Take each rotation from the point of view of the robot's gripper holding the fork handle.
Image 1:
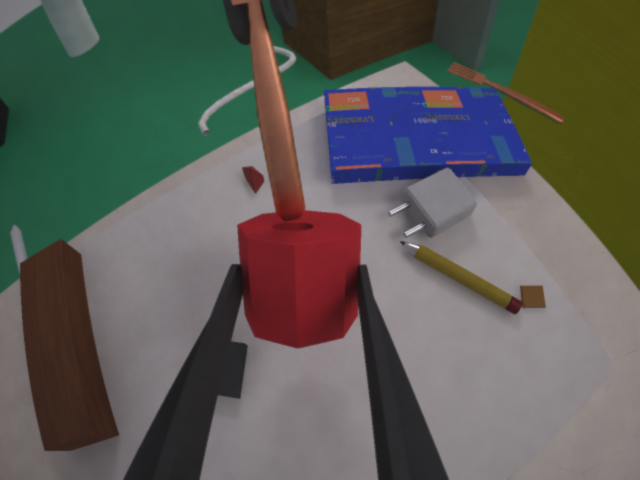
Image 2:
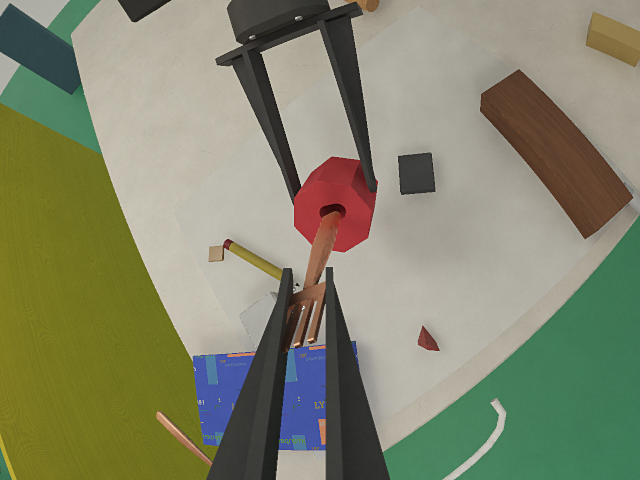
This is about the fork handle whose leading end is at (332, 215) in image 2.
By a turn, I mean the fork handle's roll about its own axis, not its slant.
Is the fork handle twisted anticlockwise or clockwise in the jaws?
anticlockwise
